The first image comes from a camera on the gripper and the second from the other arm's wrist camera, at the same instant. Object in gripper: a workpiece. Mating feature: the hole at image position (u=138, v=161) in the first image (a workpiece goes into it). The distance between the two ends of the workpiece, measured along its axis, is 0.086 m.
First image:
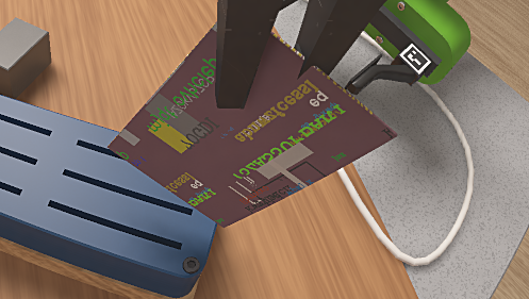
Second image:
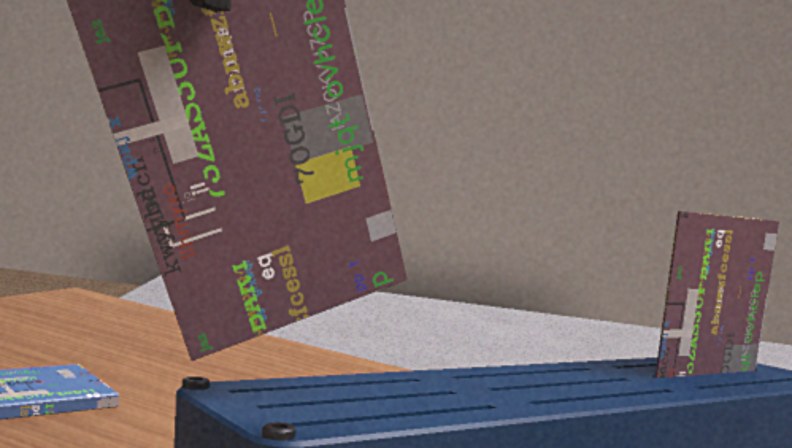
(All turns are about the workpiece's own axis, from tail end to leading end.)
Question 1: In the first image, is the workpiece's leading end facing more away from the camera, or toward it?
away

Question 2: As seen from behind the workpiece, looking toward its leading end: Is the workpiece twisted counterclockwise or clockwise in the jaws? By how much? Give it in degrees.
clockwise, 30.8 degrees

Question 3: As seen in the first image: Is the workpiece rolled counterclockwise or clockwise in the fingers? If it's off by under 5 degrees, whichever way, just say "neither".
clockwise
